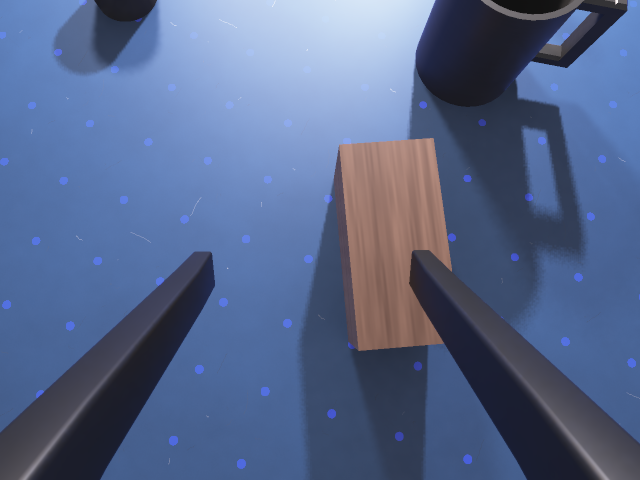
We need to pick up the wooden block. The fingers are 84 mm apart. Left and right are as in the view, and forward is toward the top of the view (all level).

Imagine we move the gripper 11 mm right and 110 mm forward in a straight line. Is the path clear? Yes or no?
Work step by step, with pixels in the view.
Path of the gripper's tip: (312, 268) to (335, 39)
Height above the table: 94 mm to 94 mm
Nothing is in the way.
Answer: Yes
